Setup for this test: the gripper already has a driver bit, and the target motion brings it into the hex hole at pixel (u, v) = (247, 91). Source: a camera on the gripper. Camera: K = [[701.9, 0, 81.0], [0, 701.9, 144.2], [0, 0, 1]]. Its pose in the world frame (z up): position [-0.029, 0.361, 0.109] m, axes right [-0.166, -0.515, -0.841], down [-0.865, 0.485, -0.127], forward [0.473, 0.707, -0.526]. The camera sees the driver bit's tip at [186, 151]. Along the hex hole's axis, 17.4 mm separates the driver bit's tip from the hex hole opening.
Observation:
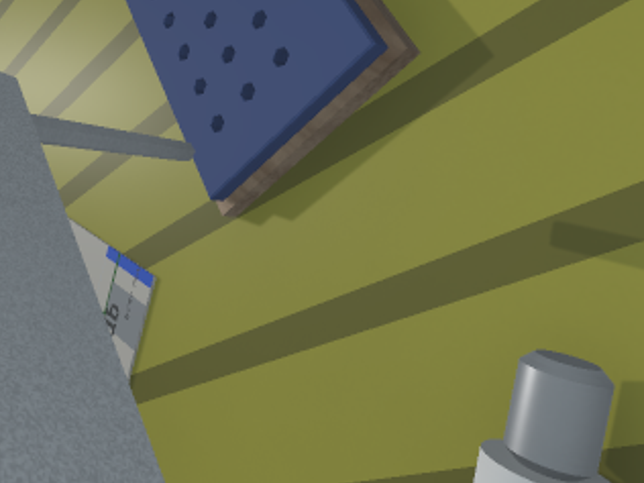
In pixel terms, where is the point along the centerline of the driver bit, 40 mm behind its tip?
[64, 133]
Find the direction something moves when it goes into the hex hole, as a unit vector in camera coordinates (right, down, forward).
[0.84, 0.13, 0.53]
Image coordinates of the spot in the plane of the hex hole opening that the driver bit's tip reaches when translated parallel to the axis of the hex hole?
[254, 162]
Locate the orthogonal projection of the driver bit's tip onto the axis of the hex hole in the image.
[180, 76]
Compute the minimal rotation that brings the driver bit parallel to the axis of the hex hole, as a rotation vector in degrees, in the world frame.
[-21, 15, 0]
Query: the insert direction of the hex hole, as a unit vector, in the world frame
[0.00, 0.00, -1.00]
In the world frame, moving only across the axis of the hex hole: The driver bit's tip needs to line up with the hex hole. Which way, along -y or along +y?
-y
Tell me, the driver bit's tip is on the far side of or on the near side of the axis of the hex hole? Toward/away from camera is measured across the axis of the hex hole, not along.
near side
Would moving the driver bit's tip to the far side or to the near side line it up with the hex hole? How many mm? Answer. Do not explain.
far side, 6.0 mm
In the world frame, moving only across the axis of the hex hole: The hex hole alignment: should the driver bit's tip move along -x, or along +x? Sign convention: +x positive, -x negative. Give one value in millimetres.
14.2
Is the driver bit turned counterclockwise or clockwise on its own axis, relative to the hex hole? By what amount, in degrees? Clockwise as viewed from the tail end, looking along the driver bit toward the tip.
Can't tell exactly from this view: probably between 14 degrees clockwise and 23 degrees counterclockwise. I'd look again from closer, or from another side.
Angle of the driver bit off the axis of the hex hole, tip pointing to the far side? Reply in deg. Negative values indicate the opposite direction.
26
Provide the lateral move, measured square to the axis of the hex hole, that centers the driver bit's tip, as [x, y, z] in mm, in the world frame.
[14.2, -3.7, 0.0]
